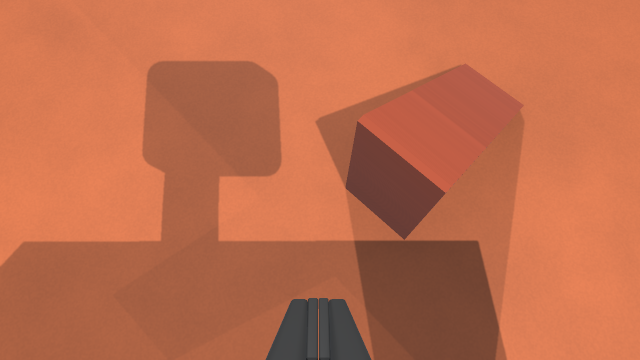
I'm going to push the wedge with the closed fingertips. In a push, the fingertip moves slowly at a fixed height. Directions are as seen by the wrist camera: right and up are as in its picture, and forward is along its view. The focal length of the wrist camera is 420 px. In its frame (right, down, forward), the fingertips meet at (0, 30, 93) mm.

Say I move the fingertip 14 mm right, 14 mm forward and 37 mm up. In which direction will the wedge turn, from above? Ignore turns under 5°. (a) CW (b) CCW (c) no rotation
a

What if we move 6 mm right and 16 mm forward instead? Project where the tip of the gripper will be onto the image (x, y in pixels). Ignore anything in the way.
(342, 295)
